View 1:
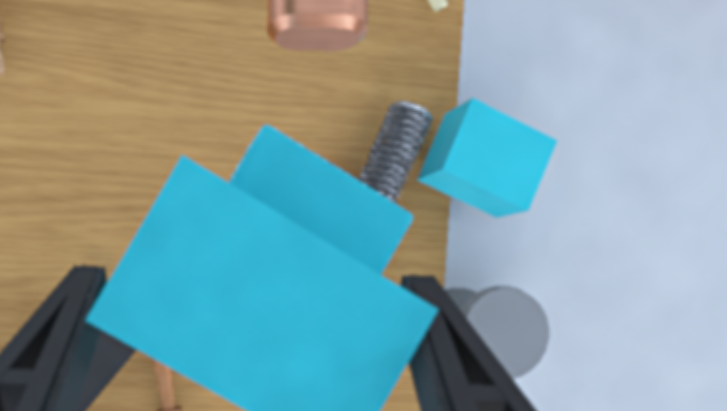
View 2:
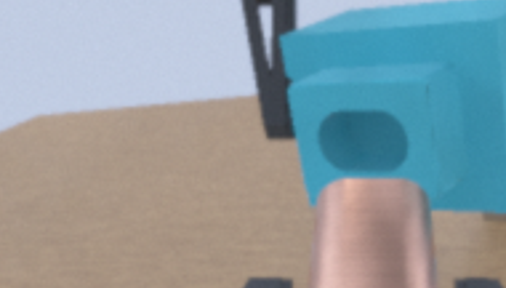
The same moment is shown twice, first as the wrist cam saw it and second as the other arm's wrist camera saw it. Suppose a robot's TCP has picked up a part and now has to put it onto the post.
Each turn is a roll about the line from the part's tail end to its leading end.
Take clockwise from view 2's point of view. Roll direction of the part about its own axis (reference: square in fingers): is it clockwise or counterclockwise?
counterclockwise
